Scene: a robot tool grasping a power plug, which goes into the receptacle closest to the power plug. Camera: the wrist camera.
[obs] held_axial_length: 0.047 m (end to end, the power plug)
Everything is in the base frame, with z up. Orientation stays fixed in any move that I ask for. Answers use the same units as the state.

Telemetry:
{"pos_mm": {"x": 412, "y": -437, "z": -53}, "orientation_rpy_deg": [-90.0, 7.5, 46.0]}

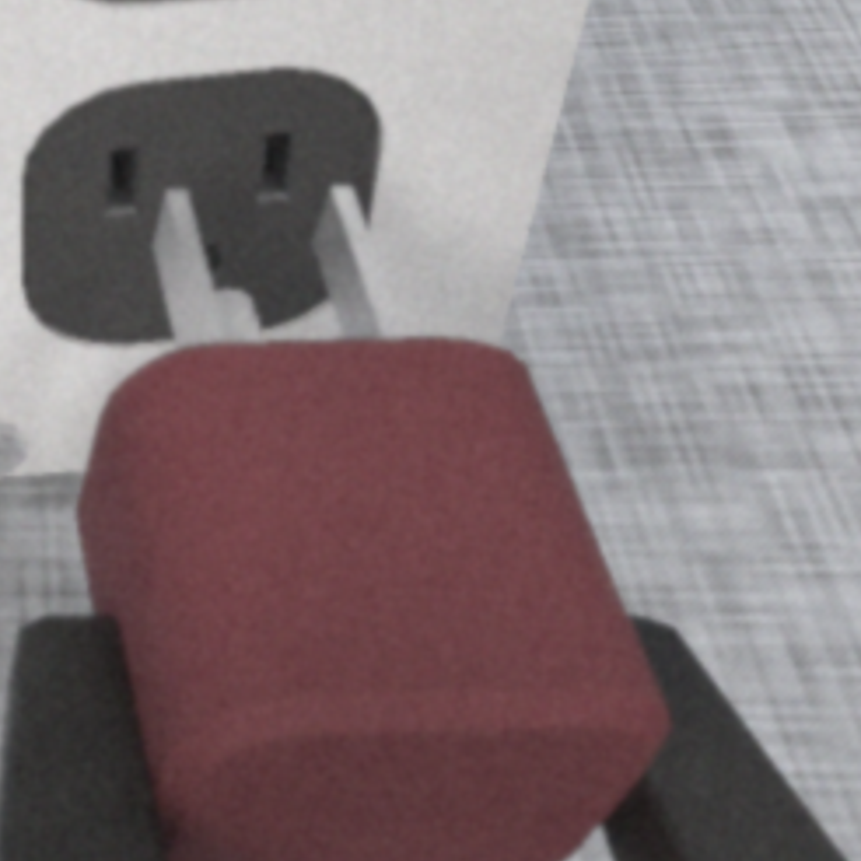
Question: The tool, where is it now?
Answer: {"x": 412, "y": -437, "z": -53}
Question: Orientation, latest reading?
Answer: [-90.0, 7.5, 46.0]
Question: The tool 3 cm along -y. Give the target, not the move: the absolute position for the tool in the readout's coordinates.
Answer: {"x": 412, "y": -467, "z": -53}
